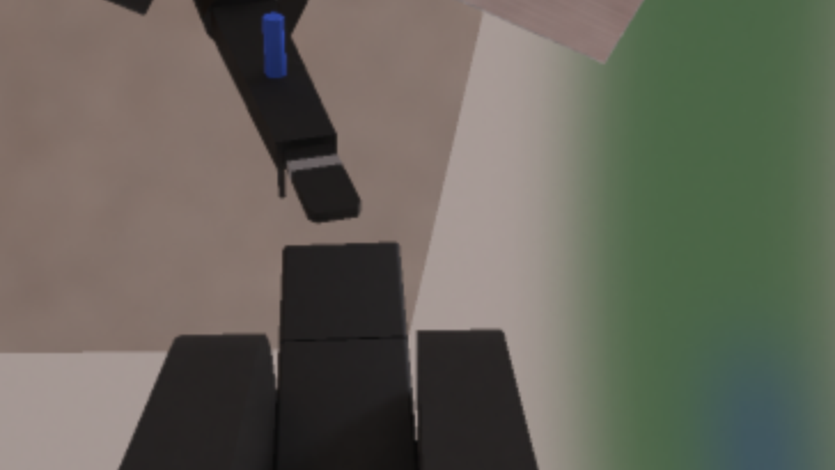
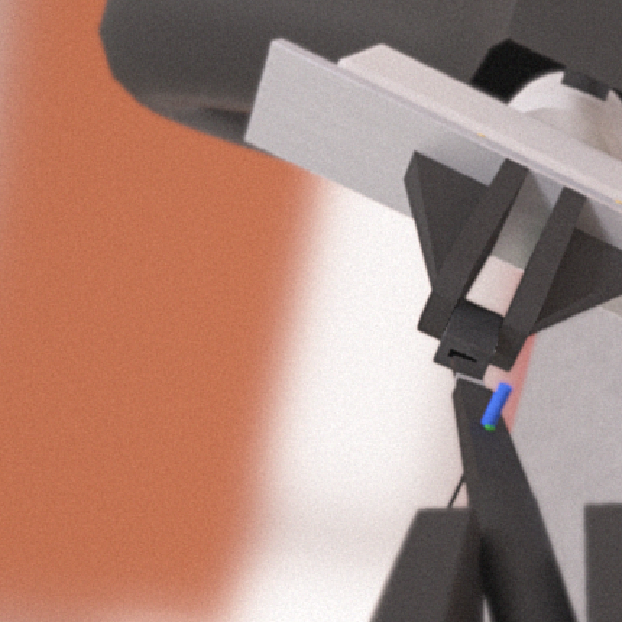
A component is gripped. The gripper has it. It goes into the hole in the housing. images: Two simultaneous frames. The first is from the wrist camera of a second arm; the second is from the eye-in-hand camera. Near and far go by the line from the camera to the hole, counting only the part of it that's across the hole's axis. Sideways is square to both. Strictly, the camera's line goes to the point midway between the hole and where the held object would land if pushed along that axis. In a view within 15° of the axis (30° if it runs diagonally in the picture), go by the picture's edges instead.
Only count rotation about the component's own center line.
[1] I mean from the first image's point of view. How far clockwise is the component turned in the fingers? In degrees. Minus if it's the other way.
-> -27

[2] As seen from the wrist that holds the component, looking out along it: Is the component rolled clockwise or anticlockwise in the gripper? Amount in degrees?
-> clockwise, 27°

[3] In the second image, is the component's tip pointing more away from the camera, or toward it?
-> away

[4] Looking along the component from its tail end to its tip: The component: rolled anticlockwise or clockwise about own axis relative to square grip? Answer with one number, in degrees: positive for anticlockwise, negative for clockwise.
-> -27
